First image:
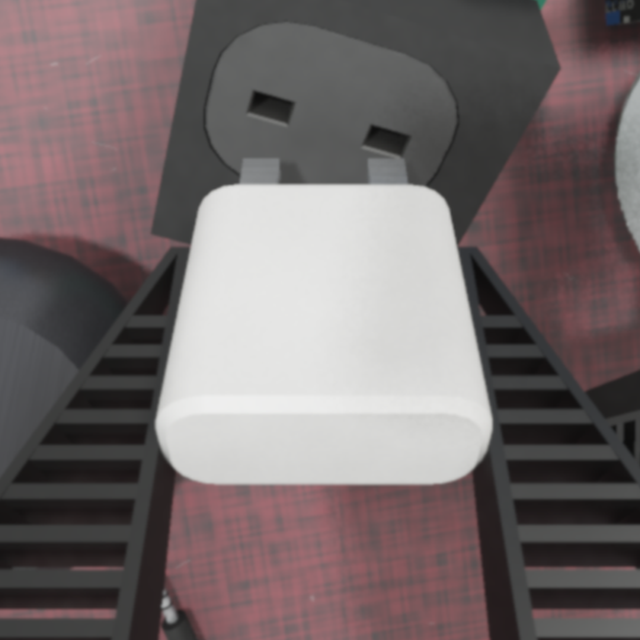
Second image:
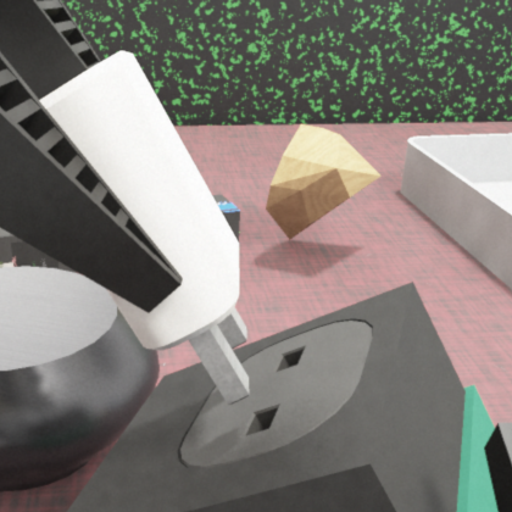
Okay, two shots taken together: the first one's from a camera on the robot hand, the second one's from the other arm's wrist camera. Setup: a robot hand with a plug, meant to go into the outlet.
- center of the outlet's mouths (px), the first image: (329, 125)
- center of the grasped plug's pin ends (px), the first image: (323, 165)
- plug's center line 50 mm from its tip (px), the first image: (324, 406)
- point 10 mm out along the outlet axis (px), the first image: (325, 158)
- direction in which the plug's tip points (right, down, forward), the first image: [0.00, -0.63, 0.77]
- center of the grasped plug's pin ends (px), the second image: (239, 364)
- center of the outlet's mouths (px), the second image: (276, 387)
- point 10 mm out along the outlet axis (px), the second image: (250, 342)
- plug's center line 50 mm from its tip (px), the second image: (91, 117)
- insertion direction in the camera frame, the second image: [0.49, 0.82, 0.30]
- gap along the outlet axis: 7.0 mm
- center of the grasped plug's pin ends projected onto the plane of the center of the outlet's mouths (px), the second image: (257, 395)
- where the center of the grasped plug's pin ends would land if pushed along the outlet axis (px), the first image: (326, 142)
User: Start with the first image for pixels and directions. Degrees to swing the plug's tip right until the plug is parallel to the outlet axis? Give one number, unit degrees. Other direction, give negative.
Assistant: 4
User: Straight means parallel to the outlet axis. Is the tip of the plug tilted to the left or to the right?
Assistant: The tip is tilted to the left.
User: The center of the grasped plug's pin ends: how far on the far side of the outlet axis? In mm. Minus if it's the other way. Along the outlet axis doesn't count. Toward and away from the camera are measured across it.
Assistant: 3.9
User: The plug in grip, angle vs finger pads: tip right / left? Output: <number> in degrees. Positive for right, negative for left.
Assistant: 0
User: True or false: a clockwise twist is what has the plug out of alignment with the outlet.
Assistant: False
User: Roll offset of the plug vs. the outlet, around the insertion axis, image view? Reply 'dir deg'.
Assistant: ccw 16
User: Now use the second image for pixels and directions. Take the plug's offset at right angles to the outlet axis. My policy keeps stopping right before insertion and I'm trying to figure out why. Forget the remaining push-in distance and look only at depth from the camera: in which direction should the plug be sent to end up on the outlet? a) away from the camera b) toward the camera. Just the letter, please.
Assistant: b
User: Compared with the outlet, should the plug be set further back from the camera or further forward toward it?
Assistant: Further forward
